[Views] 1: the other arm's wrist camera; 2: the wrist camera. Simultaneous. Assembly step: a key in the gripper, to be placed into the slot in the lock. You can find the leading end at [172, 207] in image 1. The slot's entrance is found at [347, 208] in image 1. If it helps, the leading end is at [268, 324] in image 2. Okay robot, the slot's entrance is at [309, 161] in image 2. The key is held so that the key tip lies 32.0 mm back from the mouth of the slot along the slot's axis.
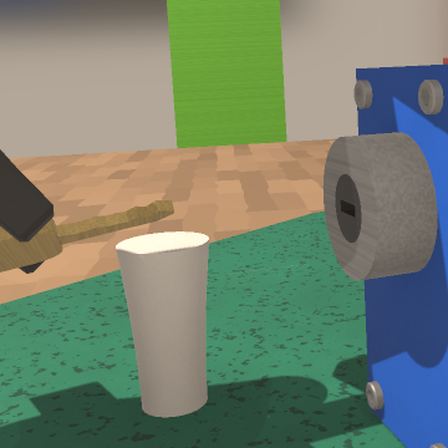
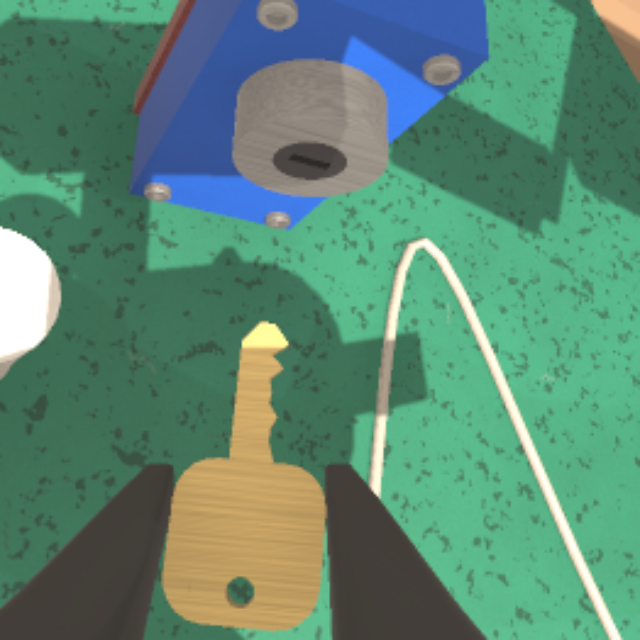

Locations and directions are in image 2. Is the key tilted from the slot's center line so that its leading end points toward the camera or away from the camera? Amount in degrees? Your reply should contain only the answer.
Toward, 7 degrees
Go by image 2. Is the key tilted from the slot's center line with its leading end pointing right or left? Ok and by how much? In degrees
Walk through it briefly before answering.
Leading end at [268, 324]
30 mm back along its center line: [247, 530]
If it were straight, that would be at [256, 532]
The difference has a component of 10.3 px left
At about 7.13 px/mm, that's 10.3 / 7.13 = 1.4 mm
Its tail end leans asin(1.4 / 30) = 3° that way, so its leading end points right
=> Right, 3 degrees
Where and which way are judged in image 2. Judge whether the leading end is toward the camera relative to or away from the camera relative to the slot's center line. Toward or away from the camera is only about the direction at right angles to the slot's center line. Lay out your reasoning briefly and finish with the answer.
Image 2: leading end at [268, 324], slot at [309, 161]
Image 1: leading end at [172, 207], slot at [347, 208]
Let g be the gap along the axis, d the offset away from image 2's camera, and s the offset to the right in image 2
s ≈ -5.6 mm
In image 2 it looks 25.1 mm out along the axis: 0.87 g + 0.5 d + 0.01 s = 25.1
In image 1 it looks -3.9 mm across the axis (down is positive): 0.98 d - 0.21 s = -3.9
Solving: g = 31.9 mm, d = -5.2 mm
=> Toward
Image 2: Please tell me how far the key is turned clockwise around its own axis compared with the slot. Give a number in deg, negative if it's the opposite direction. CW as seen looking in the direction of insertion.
-25
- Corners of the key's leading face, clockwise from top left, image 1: [171, 200], [174, 210], [173, 213], [171, 203]
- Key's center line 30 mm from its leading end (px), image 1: [0, 249]
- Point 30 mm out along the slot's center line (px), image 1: [190, 226]
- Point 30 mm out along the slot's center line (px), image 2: [303, 323]
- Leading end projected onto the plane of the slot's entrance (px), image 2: [278, 145]
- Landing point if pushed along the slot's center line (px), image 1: [333, 190]
